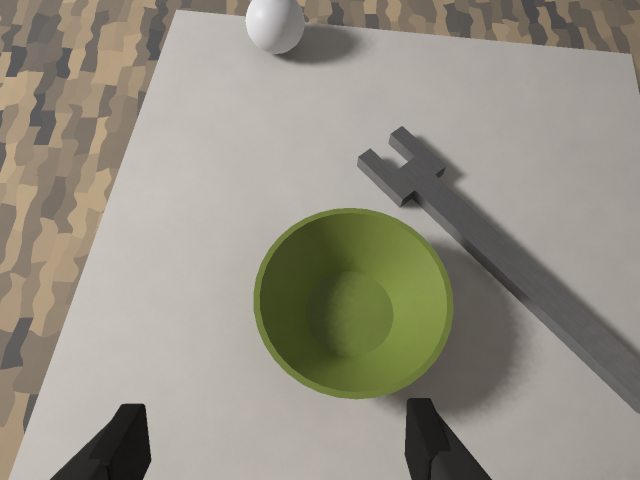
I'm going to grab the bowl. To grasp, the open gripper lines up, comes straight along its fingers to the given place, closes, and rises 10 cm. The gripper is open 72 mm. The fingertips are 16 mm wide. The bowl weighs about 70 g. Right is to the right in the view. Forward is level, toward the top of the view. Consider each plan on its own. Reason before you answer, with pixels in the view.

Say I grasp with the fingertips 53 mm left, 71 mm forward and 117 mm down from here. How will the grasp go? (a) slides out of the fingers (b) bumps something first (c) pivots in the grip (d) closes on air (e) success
Open fingertips: [136, 311] and [266, 309]
Their height above the table: 25 mm
Way in: a finger hits the bowl at [269, 340].
Answer: b

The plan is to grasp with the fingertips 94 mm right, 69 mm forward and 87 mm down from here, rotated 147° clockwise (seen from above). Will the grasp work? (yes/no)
Open fingertips: [425, 336] and [531, 259]
Their height above the table: 55 mm
Way in: clear.
Between the pads: nothing. They close 19 mm short of it.
Answer: no
